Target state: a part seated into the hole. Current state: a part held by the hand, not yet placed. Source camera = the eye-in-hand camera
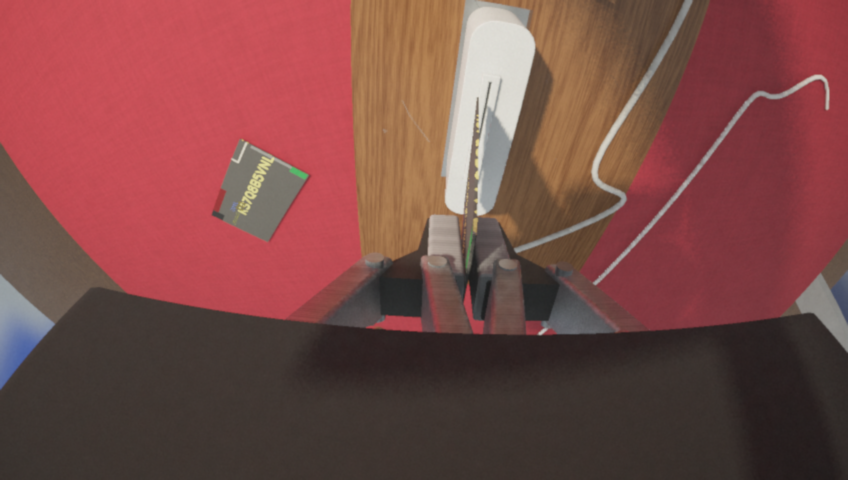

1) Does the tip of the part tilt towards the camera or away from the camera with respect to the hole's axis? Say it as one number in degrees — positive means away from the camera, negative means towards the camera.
5
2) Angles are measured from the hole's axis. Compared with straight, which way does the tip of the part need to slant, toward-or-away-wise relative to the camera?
Toward the camera
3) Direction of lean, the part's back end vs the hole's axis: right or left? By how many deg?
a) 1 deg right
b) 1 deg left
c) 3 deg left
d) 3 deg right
c
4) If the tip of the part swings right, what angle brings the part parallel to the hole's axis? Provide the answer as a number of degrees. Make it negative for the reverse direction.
-3
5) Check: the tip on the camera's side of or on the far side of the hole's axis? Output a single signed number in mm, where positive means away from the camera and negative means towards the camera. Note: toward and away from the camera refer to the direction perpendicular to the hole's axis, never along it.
1.8
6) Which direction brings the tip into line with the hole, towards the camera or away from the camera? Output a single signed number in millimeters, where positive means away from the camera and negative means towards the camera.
-1.8
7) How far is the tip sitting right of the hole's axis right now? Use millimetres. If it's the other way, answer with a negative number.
-4.9
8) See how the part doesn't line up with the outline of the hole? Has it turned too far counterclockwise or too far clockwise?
counterclockwise
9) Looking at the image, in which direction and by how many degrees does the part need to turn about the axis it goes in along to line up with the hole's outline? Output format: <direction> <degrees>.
clockwise 3
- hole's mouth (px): (480, 134)
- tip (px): (471, 152)
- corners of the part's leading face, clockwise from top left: (476, 99), (478, 100), (466, 198), (464, 198)
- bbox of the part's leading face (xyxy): [464, 99, 478, 198]
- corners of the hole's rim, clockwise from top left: (488, 84), (491, 85), (472, 177), (470, 177)
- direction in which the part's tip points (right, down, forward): [0.13, -0.67, 0.73]
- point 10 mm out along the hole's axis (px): (481, 145)
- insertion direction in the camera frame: [0.07, -0.73, 0.67]
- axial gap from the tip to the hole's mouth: 12.8 mm
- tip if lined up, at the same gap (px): (481, 148)
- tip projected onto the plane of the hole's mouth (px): (470, 138)
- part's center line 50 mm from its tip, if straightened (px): (475, 232)
